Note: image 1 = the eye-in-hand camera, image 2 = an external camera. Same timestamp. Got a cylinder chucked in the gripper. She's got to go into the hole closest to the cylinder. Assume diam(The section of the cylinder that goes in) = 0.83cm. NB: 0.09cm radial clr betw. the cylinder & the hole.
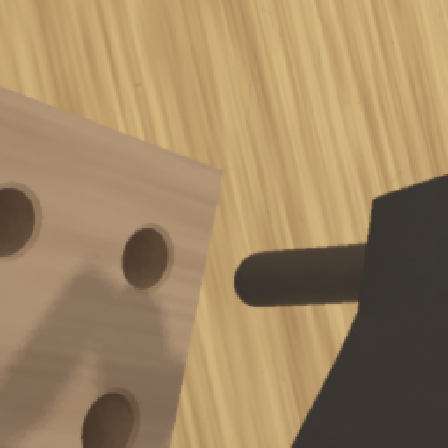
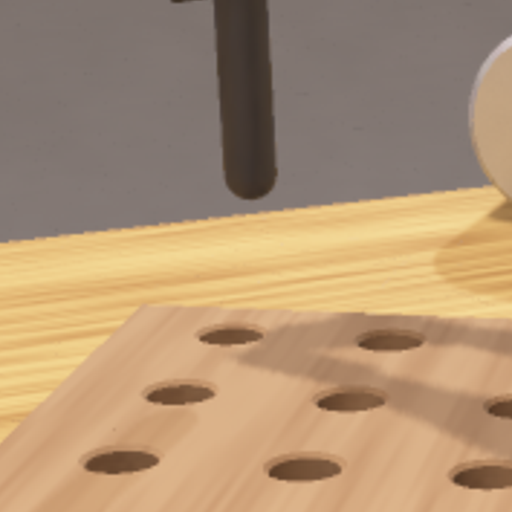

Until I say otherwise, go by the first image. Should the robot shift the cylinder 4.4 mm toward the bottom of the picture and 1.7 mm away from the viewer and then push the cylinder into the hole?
No. That move goes the wrong way. Tilt the cylinder's rear end 3 degrees toward the viewer, pivoting on its leading end. Move the cylinder 4.4 mm toward the top of the picture and 1.7 mm away from the viewer. Then slide it straight in.

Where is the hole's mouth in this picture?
(148, 258)

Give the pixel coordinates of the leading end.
(240, 280)

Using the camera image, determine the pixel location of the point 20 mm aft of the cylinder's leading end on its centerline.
(344, 273)

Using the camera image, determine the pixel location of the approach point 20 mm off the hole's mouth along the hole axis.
(235, 252)

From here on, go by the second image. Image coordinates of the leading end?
(252, 199)

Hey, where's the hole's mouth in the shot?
(231, 333)

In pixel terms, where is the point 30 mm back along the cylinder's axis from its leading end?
(241, 10)

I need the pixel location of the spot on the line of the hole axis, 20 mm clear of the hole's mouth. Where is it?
(225, 214)

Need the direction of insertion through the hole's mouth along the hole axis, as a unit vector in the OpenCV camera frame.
[-0.03, 0.95, 0.31]

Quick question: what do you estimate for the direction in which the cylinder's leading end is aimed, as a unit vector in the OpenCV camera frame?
[0.00, 0.97, 0.26]

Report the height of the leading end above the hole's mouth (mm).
22.9 mm

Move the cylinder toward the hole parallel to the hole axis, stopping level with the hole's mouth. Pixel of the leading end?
(258, 336)

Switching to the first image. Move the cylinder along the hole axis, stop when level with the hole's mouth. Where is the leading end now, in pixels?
(139, 285)
